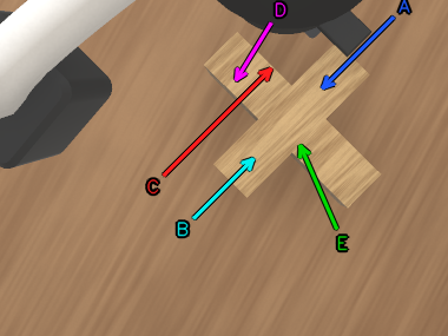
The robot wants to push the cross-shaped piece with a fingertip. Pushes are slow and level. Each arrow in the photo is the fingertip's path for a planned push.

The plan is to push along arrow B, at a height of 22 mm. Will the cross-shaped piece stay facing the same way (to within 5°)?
Yes
